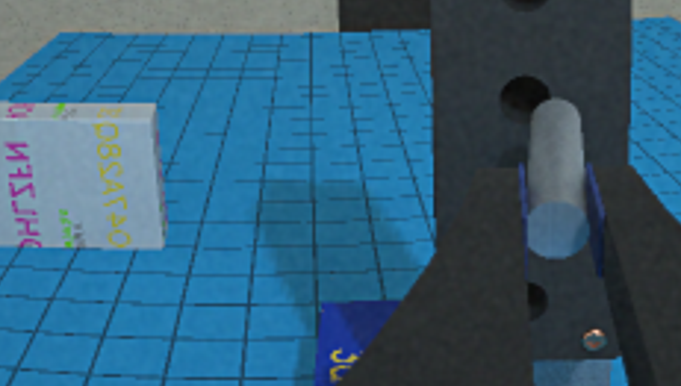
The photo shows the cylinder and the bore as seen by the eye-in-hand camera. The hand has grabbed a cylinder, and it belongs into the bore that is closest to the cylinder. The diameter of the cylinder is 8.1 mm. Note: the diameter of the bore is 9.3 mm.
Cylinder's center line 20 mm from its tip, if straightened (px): (564, 164)
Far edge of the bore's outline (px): (529, 124)
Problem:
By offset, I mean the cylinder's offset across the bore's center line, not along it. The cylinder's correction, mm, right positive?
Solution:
-4.5 mm
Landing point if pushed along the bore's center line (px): (551, 100)
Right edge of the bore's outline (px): (551, 96)
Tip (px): (555, 121)
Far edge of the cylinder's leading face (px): (559, 144)
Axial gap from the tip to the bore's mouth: 12.5 mm
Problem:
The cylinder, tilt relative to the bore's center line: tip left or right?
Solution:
Right
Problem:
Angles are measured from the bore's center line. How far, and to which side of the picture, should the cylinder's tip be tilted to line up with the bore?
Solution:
4° to the left
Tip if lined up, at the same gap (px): (527, 122)
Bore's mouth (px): (525, 100)
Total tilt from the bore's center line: 4°
